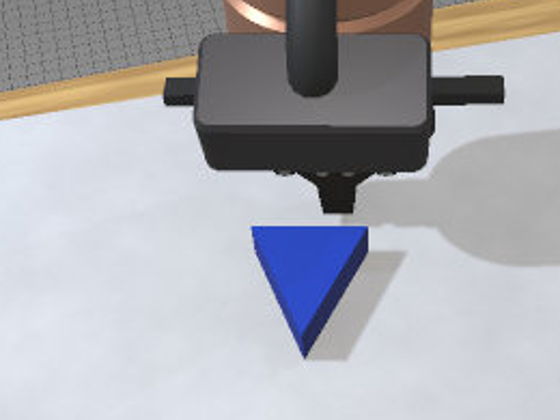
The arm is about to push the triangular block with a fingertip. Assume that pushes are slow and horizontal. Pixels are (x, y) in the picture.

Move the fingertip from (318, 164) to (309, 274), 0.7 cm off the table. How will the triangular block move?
It slides along with almost no turn.
